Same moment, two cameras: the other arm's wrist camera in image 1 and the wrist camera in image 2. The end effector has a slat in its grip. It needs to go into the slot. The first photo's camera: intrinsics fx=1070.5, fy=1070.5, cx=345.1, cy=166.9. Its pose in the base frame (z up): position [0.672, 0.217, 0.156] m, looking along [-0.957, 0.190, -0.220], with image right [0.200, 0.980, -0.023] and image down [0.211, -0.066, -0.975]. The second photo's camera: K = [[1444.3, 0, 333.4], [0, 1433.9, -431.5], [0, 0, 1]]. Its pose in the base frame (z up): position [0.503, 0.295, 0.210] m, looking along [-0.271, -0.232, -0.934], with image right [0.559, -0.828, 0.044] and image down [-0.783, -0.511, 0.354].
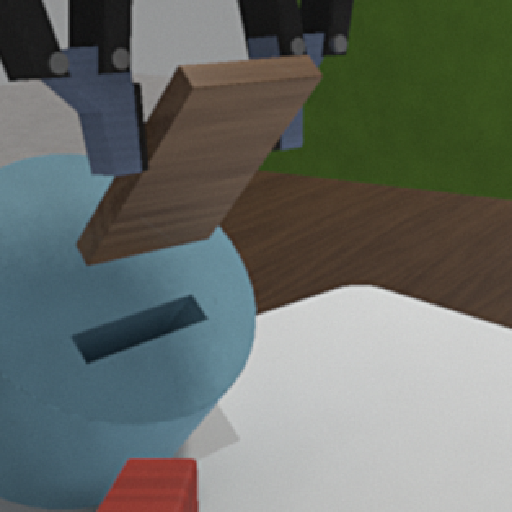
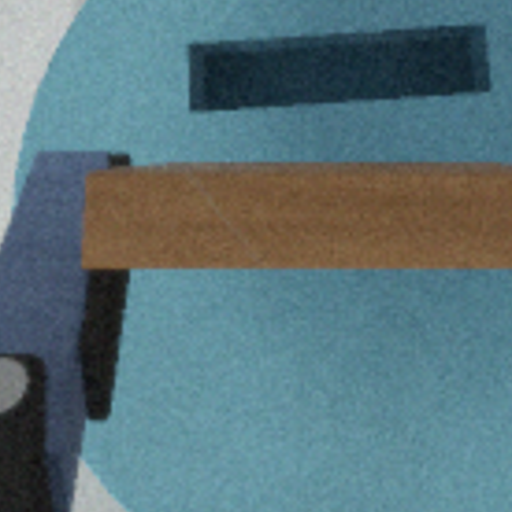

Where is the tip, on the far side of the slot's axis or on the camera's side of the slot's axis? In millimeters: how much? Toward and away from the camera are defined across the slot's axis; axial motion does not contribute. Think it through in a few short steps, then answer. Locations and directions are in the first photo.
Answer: Tip at [144, 242], slot at [142, 327]
Gap along the axis ≈ 18.0 mm
Pushed straight in, it lands at [119, 281]
Its miss has a component of 26.6 px away from the camera
Scale that way ≈ 2.91 px/mm
Offset = 26.6 / 2.91 = 9.1 mm
Final answer: far side, 9.1 mm
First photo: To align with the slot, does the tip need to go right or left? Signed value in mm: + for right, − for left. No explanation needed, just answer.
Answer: 11.8
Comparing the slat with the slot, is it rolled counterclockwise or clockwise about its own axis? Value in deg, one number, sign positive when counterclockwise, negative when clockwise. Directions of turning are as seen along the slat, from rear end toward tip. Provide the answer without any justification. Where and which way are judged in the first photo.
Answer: -4
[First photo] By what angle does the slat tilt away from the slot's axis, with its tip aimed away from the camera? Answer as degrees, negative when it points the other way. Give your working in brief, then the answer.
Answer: If it were straight, the slat would be seen about 43° from end-on
It's seen about 43° from end-on
Its rear end leans 43 - 43 = 0°
Final answer: 0
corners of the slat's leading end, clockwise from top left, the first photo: [74, 244], [196, 219], [208, 239], [86, 266]
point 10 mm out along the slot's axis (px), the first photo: [156, 306]
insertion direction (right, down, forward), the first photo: [-0.49, 0.63, 0.60]
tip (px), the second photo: [333, 193]
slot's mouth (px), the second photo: [338, 67]
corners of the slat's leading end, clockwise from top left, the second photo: [173, 162], [494, 162], [496, 224], [171, 224]
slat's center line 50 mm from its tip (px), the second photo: [333, 211]
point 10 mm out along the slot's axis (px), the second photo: [339, 63]
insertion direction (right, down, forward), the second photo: [0.00, 0.37, 0.93]
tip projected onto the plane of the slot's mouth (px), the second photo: [333, 188]
